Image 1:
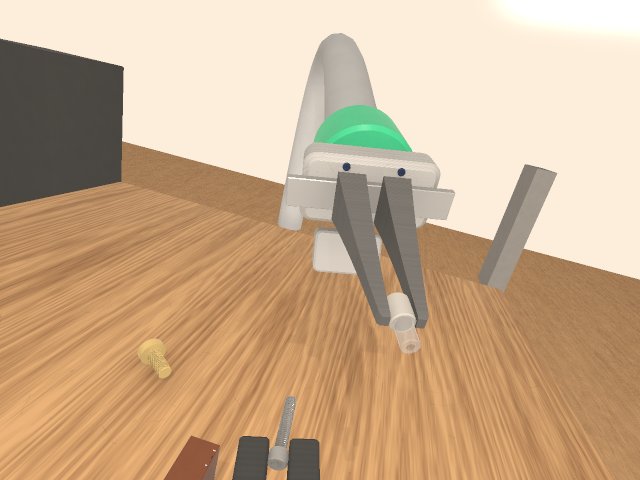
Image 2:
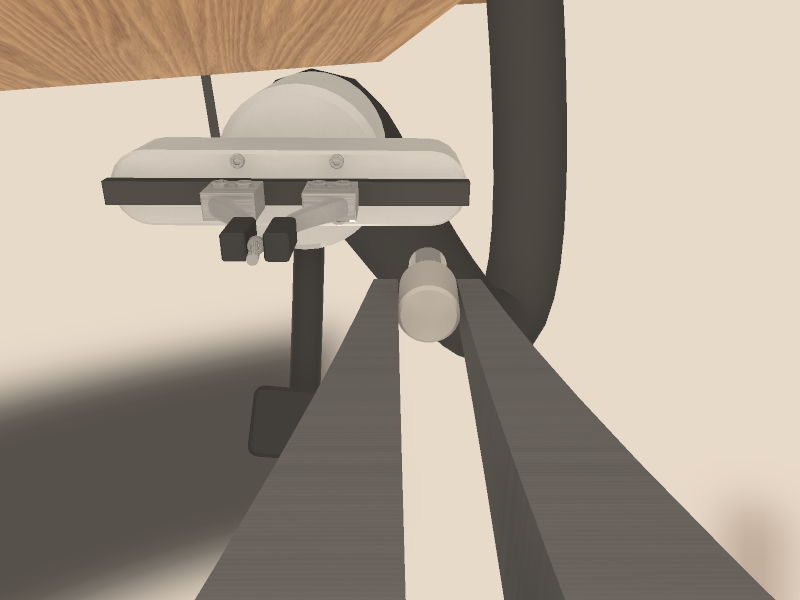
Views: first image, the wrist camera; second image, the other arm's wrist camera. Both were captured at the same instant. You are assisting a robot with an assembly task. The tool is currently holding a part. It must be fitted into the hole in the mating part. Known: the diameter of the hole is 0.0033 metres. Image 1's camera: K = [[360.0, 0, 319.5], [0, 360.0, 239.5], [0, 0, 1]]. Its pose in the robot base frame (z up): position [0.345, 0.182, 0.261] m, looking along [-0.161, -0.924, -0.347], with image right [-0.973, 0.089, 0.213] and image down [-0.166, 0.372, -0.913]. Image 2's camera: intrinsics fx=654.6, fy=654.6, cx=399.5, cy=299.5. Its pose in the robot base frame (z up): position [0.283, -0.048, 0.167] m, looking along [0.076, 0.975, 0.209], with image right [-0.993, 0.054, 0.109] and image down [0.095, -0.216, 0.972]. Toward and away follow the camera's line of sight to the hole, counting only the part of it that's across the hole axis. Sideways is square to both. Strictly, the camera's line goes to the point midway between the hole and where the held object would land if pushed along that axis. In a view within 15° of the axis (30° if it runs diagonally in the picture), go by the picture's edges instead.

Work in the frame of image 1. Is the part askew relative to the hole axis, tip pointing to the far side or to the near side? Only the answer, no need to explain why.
Far side
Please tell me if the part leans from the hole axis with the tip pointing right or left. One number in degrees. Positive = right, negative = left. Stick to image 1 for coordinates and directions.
8
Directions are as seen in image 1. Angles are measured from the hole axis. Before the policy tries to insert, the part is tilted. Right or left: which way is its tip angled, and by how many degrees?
Right, 8 degrees
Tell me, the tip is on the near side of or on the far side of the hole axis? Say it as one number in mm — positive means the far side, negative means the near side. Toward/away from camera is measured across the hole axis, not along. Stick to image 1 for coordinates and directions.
-21
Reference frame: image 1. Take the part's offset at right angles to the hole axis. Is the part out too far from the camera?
No
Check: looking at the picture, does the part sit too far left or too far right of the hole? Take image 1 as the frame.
Too far left
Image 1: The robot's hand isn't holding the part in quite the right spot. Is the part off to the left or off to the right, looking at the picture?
It's off to the left.
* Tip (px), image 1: [291, 399]
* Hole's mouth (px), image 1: [410, 347]
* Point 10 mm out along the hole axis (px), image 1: [418, 371]
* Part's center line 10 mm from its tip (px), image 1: [283, 434]
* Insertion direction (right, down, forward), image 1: [-0.05, -0.54, 0.84]
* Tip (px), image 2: [252, 260]
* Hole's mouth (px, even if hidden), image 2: [427, 264]
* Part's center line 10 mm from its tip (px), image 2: [254, 250]
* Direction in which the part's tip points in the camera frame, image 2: [0.14, 0.31, -0.94]
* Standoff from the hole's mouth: 28 mm
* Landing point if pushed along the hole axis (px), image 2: [219, 307]
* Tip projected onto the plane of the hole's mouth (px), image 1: [293, 322]
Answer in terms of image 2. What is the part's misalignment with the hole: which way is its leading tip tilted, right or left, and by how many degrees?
Right, 7 degrees
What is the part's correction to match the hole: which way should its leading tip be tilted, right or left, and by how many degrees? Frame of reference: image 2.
Left, 7 degrees
